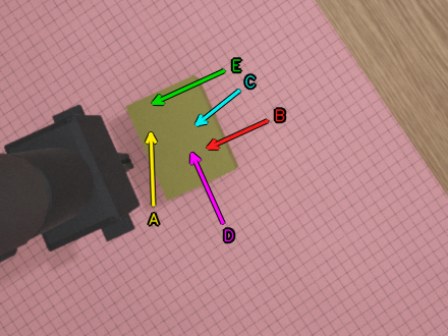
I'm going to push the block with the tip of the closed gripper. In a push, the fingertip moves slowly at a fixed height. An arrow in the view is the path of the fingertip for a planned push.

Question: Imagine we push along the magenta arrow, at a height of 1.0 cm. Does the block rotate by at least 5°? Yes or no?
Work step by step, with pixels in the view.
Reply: The push goes from (222, 222) to (192, 154).
In the view, it goes mostly up.
The center of mass is at (183, 137).
The push's line passes through the center of mass.
Pushing up, through the center of mass, slides it with almost no turn.
Answer: No
